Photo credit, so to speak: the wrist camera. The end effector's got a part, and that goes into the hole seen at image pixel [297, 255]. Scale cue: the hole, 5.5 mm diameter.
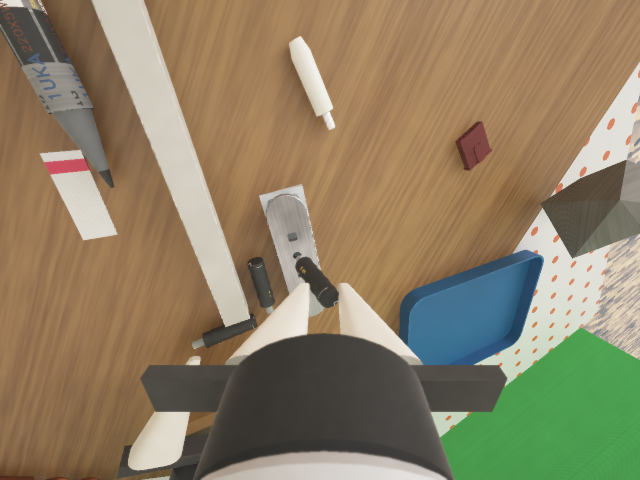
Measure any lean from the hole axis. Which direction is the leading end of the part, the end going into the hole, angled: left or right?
left
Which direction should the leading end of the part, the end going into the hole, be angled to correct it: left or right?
right
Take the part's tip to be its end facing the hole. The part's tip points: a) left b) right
a
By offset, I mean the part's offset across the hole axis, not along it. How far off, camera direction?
5.8 mm too close to the camera.
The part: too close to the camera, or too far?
Too close
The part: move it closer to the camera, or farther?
Farther
